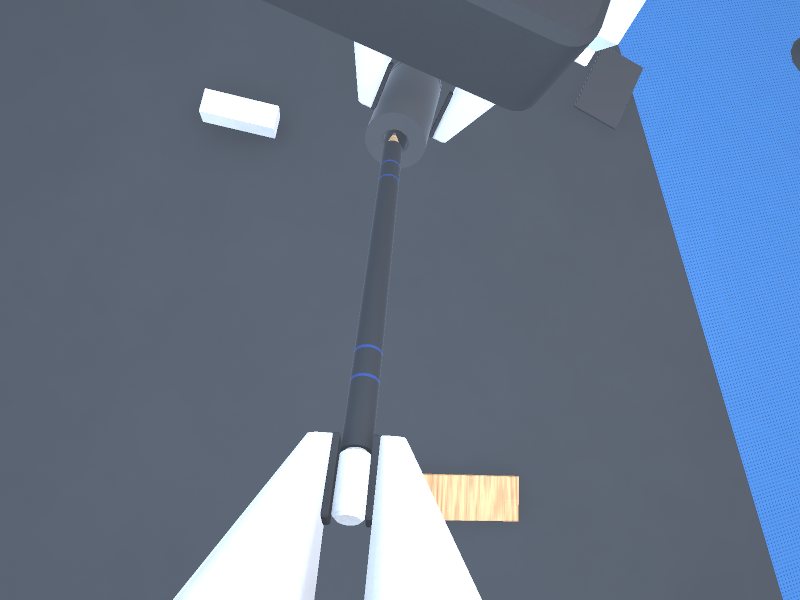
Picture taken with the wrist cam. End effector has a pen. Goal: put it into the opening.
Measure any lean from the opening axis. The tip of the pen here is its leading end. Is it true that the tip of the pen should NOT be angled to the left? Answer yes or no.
yes

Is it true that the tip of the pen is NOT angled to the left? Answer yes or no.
no

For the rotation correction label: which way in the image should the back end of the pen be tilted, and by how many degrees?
Left, 6.5°

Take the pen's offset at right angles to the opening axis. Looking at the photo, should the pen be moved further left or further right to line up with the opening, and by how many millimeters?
Further right, 1.3 mm

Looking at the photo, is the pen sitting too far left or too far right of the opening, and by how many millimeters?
Too far left, 1.3 mm

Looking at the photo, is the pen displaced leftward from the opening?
Yes

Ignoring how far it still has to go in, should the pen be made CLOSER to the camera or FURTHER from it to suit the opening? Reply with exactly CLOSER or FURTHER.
FURTHER

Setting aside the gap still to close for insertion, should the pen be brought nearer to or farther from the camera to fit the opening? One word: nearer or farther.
farther

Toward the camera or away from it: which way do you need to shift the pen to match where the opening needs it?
Away
